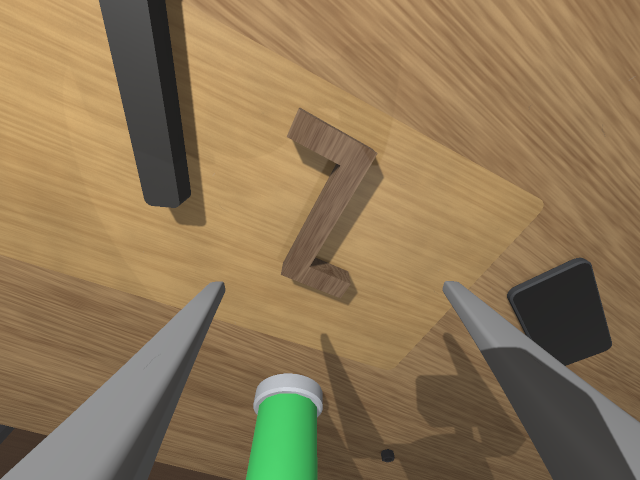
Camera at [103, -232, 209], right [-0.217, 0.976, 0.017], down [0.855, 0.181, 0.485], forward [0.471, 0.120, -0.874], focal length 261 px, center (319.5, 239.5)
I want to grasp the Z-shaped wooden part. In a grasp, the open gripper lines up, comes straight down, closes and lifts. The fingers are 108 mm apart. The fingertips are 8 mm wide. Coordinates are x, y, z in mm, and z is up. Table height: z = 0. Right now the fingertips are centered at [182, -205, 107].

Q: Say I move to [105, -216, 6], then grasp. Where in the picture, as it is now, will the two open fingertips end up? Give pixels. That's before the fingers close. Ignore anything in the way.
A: [258, 103] and [414, 105]

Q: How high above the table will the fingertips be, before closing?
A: 6 mm

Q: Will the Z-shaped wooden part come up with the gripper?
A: No
